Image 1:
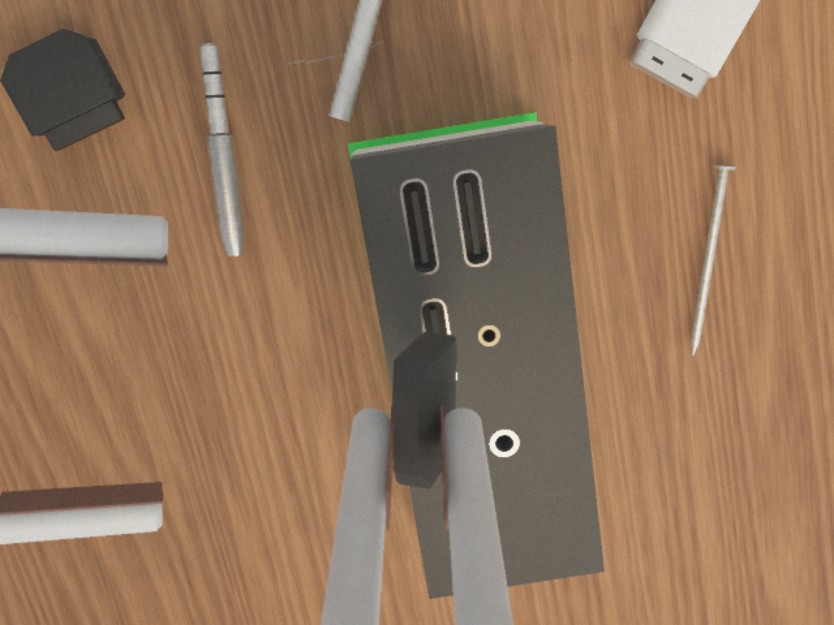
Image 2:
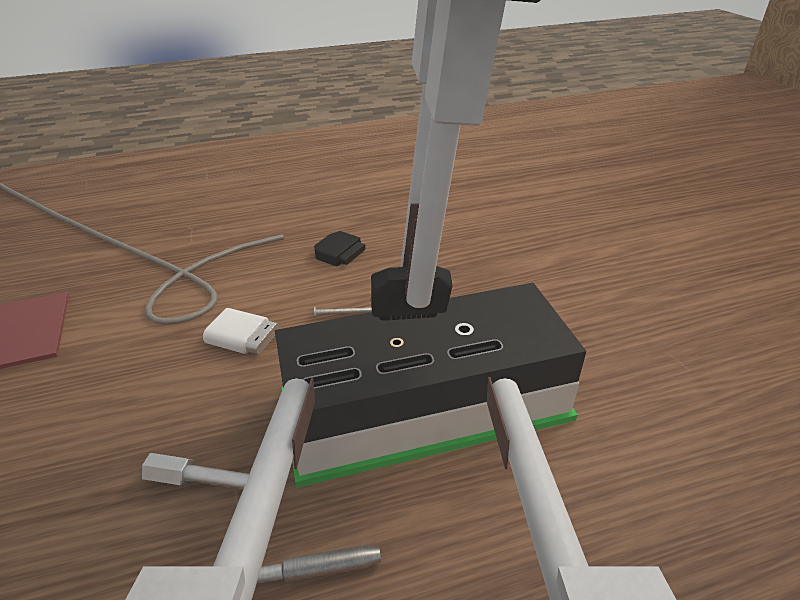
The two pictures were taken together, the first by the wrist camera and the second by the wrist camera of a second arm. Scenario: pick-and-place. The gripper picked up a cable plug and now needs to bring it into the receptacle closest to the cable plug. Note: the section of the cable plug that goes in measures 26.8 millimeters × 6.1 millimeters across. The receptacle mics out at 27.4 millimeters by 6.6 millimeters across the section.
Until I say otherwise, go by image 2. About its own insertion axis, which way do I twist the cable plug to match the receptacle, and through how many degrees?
Counterclockwise, through 9 degrees.
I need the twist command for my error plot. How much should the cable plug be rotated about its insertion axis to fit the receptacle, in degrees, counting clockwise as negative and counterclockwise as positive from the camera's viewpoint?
9°
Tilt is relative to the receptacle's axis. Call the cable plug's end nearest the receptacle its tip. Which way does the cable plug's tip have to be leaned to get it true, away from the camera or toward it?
Toward
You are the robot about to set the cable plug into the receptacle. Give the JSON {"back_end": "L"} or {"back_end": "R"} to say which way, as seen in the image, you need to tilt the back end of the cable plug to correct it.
{"back_end": "L"}
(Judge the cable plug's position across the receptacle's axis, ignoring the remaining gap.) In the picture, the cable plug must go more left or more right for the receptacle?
More left
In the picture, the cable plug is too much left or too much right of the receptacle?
Too much right
